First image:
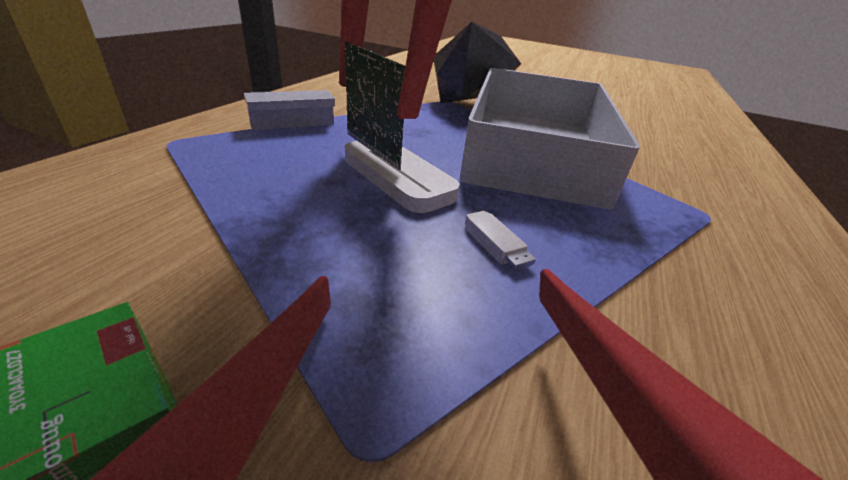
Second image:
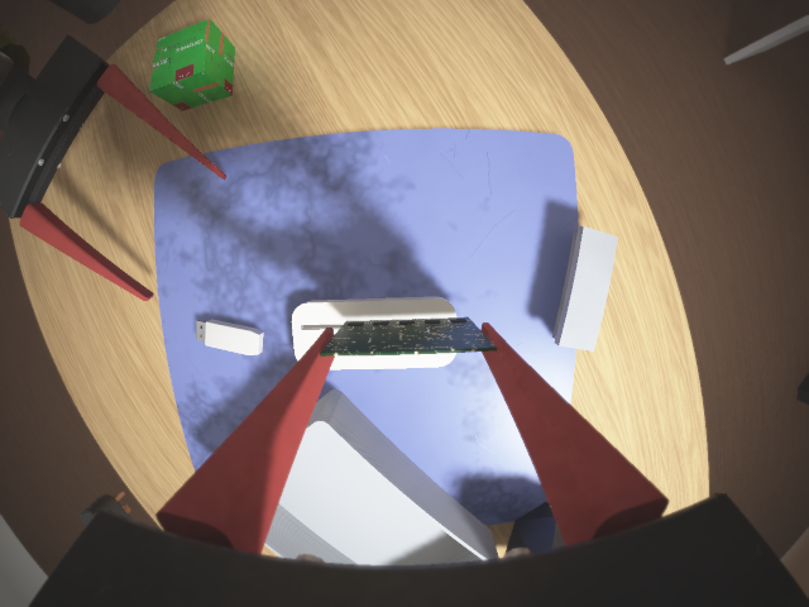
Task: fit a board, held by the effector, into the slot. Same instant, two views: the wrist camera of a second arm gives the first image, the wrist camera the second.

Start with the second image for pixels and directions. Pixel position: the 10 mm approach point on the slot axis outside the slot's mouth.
[357, 330]
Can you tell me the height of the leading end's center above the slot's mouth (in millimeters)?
3.7
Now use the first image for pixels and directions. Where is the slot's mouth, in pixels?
[397, 169]
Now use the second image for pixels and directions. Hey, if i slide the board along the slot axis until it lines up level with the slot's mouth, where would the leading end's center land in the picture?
[407, 319]
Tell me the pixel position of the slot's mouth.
[359, 326]
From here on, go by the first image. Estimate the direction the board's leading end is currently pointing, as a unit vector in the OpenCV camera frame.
[-0.09, 0.80, 0.59]
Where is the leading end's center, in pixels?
[372, 150]
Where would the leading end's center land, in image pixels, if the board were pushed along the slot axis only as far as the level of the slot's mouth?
[372, 155]
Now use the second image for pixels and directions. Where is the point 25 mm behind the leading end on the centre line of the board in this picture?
[407, 329]
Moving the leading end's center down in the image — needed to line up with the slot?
yes
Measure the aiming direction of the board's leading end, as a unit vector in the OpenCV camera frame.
[0.02, -0.12, 0.99]
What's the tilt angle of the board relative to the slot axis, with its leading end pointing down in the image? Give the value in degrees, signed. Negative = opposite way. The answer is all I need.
0
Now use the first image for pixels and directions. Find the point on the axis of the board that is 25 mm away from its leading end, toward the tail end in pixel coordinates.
[372, 117]
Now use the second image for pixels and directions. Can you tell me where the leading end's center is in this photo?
[407, 320]
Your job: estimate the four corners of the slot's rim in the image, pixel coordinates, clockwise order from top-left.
[300, 325], [420, 321], [420, 327], [301, 330]
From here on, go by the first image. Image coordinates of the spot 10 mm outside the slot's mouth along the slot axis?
[398, 156]
